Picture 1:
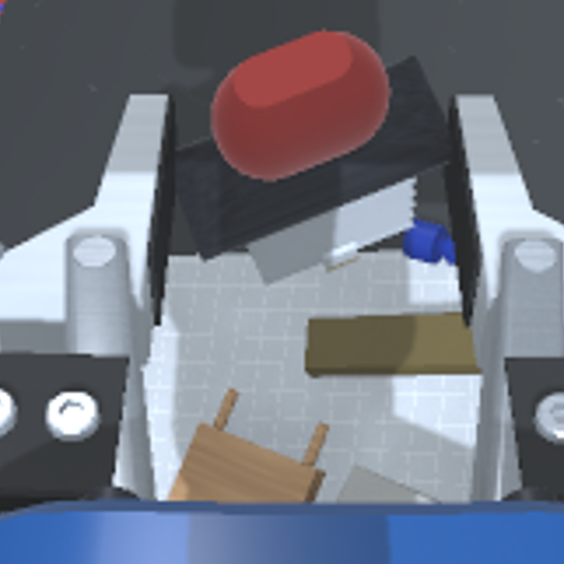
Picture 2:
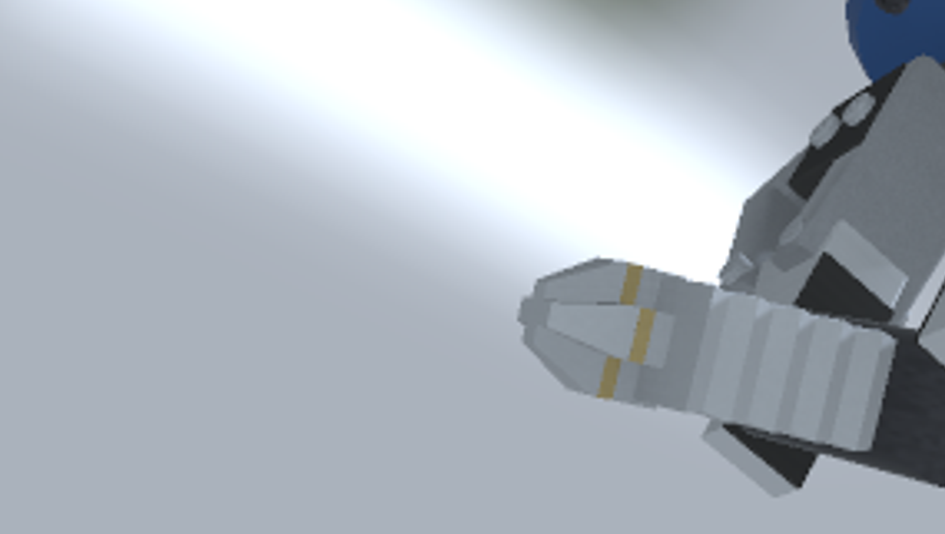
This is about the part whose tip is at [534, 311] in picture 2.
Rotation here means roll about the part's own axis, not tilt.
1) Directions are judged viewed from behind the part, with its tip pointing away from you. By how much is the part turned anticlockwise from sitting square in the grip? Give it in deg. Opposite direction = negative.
22
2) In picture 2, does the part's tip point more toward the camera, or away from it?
Toward
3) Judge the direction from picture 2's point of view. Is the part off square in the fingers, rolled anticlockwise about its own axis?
No
